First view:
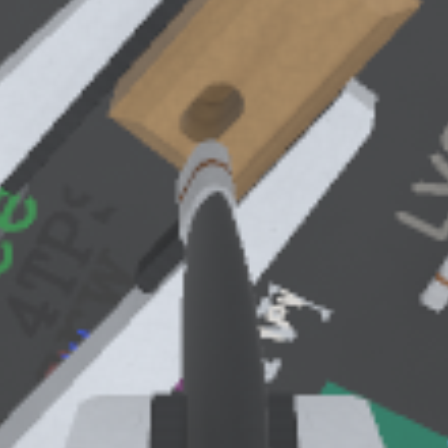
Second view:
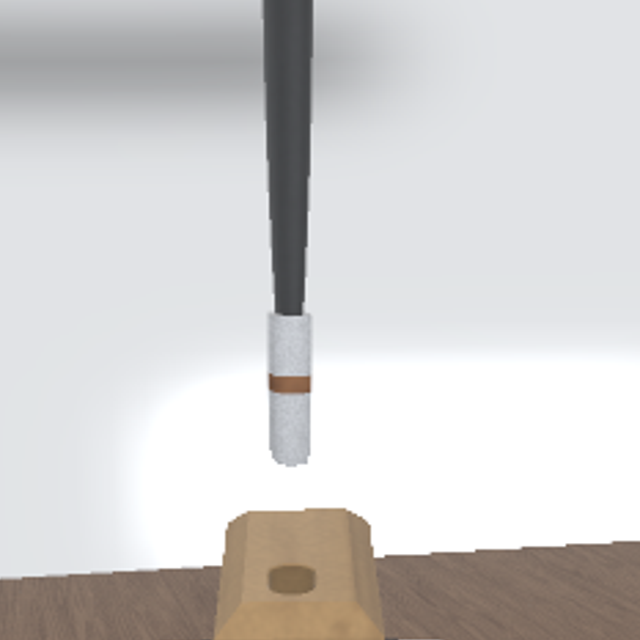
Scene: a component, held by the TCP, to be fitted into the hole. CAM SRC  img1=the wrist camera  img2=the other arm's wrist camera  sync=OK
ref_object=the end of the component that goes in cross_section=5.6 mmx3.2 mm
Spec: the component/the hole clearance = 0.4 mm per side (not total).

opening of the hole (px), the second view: [291, 578]
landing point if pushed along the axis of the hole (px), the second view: [291, 578]
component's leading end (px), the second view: [290, 461]
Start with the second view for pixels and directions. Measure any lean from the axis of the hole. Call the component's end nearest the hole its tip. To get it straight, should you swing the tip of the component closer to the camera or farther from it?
farther
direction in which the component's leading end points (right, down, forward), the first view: [-0.03, -0.30, 0.95]
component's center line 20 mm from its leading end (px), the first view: [210, 254]
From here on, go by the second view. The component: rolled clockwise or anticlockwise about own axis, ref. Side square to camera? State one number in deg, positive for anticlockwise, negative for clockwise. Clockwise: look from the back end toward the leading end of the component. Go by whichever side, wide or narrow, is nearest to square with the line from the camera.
11
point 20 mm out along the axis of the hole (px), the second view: [289, 354]
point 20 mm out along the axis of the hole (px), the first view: [193, 218]
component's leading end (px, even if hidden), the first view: [203, 166]
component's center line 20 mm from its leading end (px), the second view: [288, 219]
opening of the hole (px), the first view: [212, 114]
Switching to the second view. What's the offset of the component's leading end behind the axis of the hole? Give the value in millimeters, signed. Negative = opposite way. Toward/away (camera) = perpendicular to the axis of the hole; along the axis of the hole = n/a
0
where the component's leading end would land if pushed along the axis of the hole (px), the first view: [212, 113]
